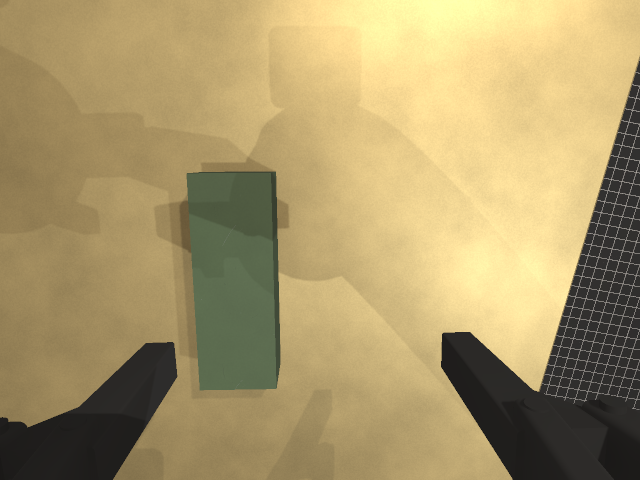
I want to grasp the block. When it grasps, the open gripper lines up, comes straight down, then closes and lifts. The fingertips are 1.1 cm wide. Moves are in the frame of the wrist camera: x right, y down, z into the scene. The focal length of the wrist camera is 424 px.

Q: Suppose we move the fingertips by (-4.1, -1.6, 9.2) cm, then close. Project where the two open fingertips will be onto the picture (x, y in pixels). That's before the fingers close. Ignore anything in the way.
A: (157, 278) and (311, 273)

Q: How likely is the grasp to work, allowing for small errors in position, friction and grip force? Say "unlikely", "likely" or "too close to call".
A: likely

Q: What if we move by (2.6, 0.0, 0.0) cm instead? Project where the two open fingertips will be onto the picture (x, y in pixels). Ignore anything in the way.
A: (263, 360) and (528, 350)

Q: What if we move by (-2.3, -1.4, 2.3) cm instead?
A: (132, 301) and (356, 294)

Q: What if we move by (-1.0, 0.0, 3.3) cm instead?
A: (180, 335) and (391, 328)
